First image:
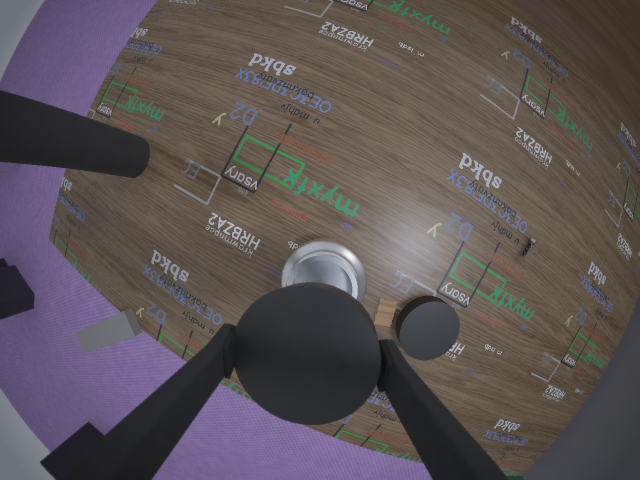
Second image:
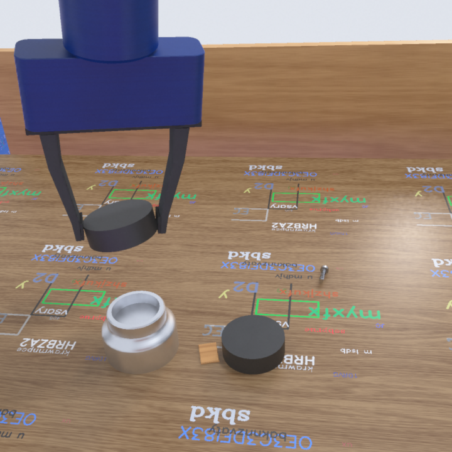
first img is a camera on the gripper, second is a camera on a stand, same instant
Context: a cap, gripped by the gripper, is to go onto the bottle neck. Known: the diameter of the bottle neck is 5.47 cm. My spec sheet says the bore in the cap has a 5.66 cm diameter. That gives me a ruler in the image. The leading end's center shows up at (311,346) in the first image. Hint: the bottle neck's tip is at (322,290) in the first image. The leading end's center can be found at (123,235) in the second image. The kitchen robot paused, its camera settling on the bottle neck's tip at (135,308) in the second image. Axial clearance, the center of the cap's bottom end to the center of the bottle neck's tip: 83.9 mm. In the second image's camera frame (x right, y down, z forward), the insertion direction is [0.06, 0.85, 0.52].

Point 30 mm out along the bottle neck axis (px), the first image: (319,302)
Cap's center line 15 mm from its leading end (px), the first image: (304,357)
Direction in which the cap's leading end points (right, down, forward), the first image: [0.15, 0.07, 0.99]
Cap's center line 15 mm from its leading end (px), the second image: (118,219)
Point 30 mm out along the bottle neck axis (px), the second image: (131,282)
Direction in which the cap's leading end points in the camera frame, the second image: [0.19, 0.89, 0.41]
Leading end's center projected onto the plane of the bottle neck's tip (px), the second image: (136,311)
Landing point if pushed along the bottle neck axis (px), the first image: (322,296)
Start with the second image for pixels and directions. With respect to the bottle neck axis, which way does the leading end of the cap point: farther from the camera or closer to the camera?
Closer
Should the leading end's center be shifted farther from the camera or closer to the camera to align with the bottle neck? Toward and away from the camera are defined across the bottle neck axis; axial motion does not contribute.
Farther
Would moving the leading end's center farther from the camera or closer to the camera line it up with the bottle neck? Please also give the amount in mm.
Farther, 4.3 mm
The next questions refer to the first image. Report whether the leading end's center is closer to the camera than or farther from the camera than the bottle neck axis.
Farther
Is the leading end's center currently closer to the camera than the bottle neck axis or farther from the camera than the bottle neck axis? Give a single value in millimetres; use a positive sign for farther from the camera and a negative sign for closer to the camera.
4.2
